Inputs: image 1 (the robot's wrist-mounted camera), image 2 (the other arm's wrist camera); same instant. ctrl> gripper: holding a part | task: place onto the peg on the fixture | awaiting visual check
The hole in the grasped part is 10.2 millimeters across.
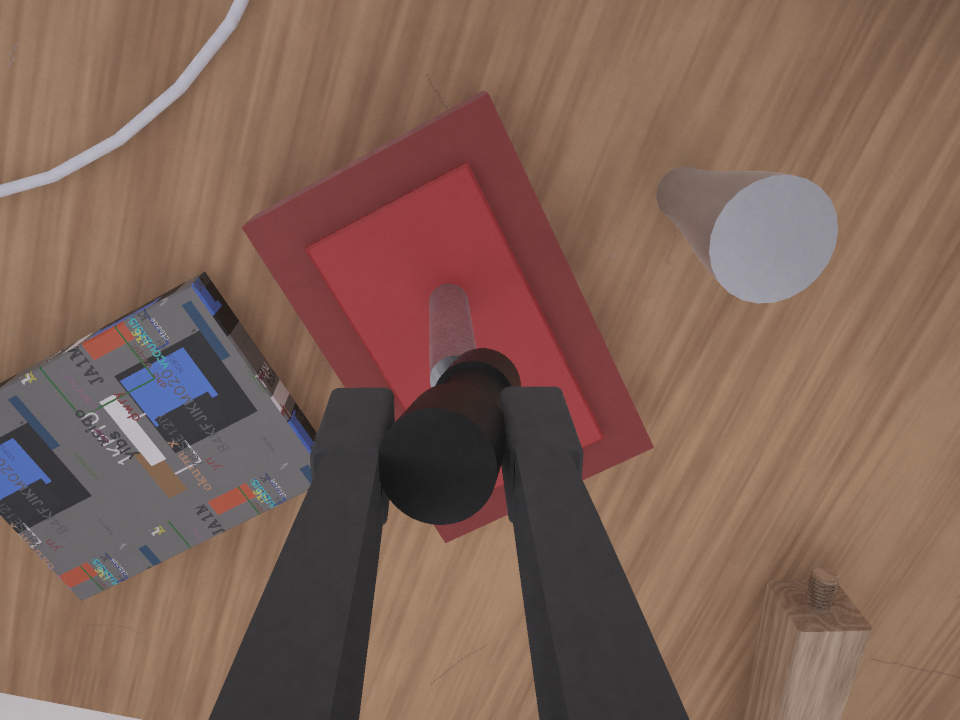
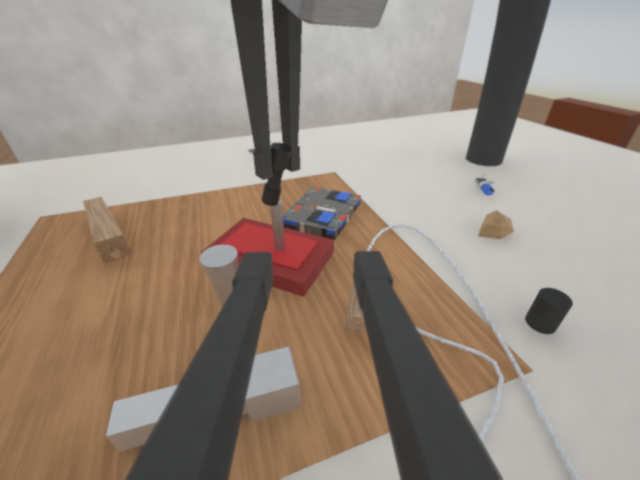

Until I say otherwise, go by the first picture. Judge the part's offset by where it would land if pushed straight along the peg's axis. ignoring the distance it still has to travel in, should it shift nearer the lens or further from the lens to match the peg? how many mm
nearer the lens, 1 mm

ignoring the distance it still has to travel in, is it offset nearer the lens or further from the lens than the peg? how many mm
further from the lens, 1 mm

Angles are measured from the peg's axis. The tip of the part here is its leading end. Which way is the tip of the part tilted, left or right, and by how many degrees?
Right, 9.5 degrees

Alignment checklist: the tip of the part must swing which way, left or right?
left

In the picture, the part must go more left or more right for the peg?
More left

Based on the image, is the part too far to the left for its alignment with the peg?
No

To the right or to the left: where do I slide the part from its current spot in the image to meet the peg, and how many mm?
To the left, 5 mm

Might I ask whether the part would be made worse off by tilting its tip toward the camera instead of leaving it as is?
No

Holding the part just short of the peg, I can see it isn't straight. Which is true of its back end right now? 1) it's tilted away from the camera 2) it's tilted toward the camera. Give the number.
2
